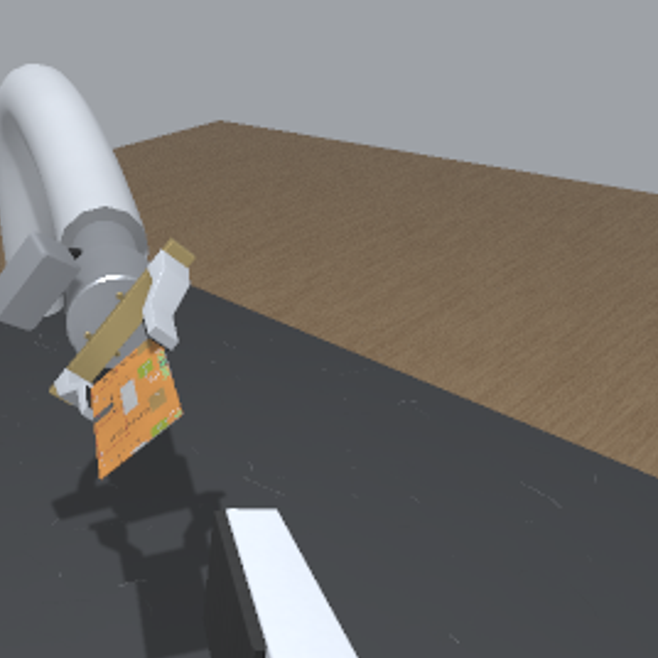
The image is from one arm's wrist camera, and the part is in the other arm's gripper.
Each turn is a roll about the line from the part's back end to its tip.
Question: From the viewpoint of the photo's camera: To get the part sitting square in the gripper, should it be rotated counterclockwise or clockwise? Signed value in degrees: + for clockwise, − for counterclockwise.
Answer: -9.2
